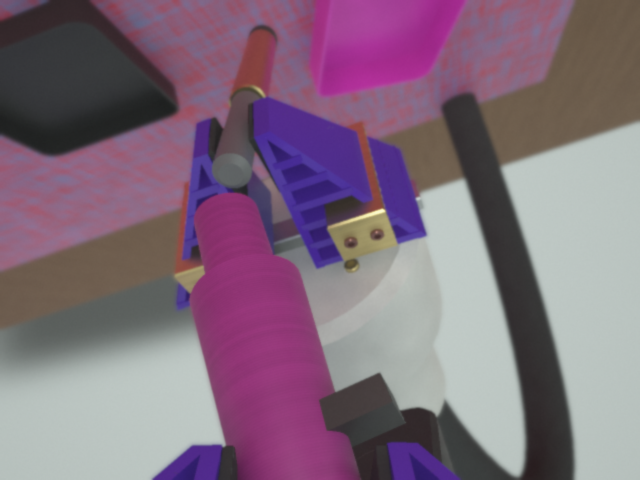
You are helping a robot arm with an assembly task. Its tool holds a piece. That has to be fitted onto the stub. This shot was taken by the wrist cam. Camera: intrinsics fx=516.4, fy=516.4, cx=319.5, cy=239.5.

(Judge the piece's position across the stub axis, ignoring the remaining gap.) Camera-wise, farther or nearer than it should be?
Farther

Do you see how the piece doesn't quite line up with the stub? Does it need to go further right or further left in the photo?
It needs to go further left.

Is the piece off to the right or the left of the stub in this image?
The right

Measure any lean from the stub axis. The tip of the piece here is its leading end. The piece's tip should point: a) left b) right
b

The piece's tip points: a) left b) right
a

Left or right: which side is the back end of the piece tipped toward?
Right

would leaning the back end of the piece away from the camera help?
no
